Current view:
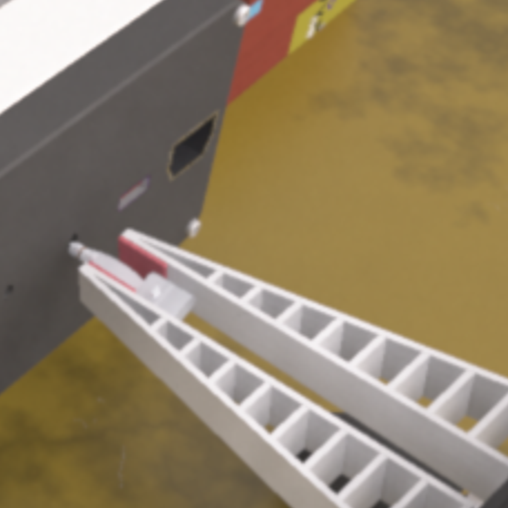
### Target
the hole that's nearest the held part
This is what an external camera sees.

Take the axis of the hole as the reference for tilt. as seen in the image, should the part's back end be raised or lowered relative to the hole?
it should be lowered.
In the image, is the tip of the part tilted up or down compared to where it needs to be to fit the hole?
down
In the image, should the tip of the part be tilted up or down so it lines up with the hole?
up
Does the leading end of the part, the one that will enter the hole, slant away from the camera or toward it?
away
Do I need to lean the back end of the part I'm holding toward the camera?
No.
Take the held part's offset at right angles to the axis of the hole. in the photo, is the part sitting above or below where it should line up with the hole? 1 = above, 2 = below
2
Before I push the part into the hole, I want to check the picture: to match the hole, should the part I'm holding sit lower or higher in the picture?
higher
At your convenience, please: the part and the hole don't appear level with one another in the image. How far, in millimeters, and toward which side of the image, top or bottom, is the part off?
Toward the bottom, 1.6 mm
